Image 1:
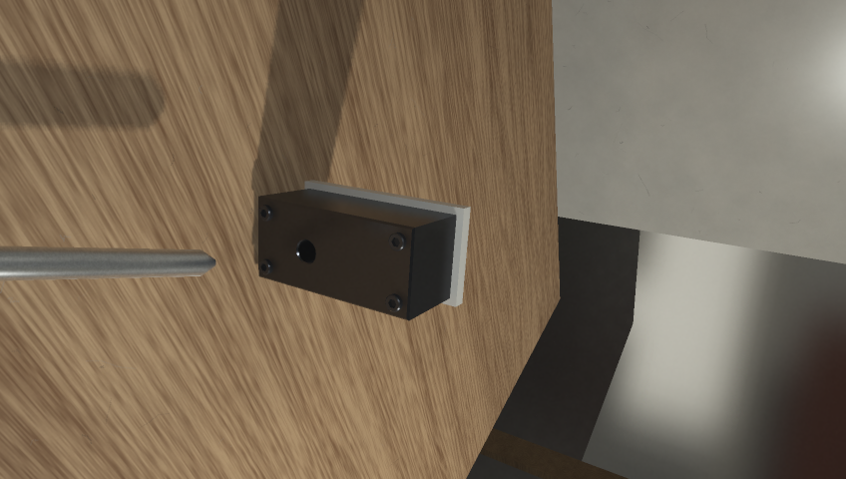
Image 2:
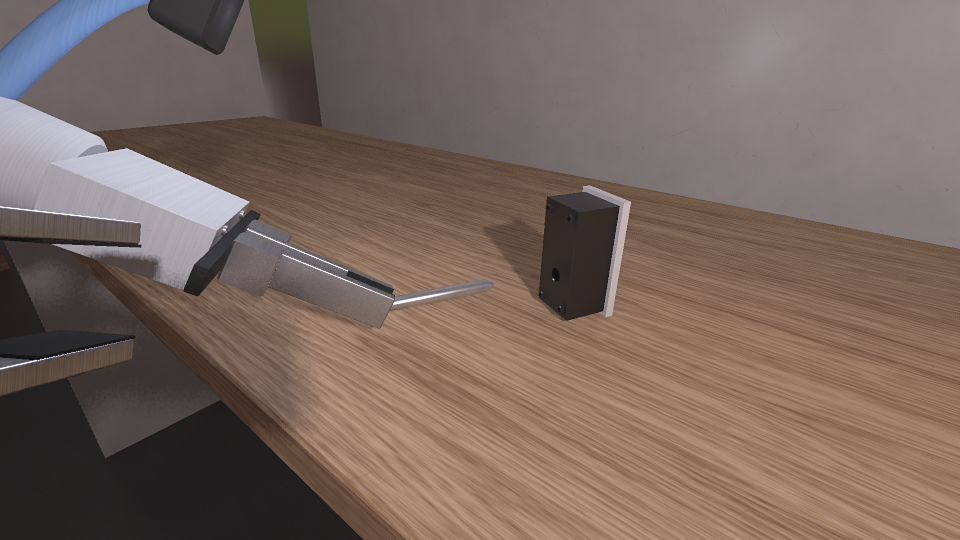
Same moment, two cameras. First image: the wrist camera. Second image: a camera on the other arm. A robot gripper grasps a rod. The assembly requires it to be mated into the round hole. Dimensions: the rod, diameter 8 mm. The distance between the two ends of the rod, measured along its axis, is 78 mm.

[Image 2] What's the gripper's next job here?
Tilt the rod's back end 12.5° nearer to the camera, pivoting on its tip. Shift the rod 2.3 mm toward the bottom of the picture and 4.2 mm nearer to the camera. Then guide it straight in.
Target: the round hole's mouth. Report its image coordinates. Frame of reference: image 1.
(306,251)
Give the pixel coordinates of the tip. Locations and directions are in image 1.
(213,262)
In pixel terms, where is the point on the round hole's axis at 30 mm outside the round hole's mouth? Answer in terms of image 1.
(242,269)
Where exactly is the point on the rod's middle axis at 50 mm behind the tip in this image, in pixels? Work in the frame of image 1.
(26,263)
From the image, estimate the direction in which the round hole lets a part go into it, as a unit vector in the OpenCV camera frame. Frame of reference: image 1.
[0.51, -0.18, 0.84]
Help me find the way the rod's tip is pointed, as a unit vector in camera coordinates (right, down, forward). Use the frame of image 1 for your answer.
[0.57, 0.03, 0.82]
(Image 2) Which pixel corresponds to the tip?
(493,284)
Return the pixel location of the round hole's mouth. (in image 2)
(555,274)
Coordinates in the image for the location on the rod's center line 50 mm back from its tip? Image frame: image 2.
(410,300)
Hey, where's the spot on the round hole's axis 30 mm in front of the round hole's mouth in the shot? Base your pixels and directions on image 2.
(513,283)
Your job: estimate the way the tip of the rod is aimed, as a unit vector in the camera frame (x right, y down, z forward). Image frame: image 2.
[0.96, -0.18, 0.19]
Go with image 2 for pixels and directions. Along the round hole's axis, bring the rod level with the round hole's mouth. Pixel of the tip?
(551,272)
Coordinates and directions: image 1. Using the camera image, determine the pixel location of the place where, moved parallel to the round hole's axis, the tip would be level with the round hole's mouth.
(305,239)
